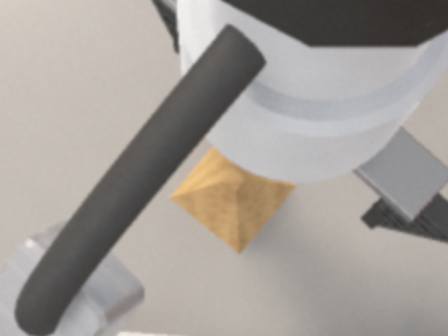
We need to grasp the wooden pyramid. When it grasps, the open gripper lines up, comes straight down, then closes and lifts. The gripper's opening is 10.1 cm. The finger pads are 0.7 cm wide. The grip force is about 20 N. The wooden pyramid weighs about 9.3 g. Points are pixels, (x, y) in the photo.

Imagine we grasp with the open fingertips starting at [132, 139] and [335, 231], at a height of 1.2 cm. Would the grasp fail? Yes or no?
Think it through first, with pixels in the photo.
Way in: clear.
The fingers overlap it by 1.0 cm from their tips.
They meet a corner or a slope.
That's too steep for friction to hold.
Answer: Yes
